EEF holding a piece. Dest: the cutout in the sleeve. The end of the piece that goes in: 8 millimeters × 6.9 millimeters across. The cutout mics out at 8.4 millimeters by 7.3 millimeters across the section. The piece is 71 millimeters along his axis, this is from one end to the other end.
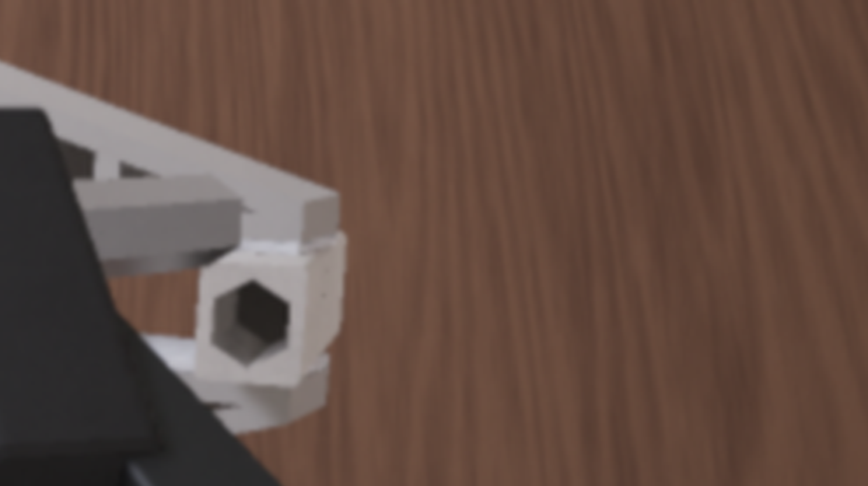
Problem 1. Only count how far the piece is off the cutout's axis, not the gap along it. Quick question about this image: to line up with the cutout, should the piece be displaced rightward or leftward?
It should be displaced rightward.
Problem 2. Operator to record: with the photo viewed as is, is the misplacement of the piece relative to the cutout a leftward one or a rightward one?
Leftward
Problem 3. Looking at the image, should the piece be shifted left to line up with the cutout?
No
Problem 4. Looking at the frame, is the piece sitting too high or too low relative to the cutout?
Too high
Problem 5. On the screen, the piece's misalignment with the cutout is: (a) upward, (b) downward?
(a) upward
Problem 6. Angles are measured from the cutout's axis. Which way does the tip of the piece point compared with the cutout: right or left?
Right
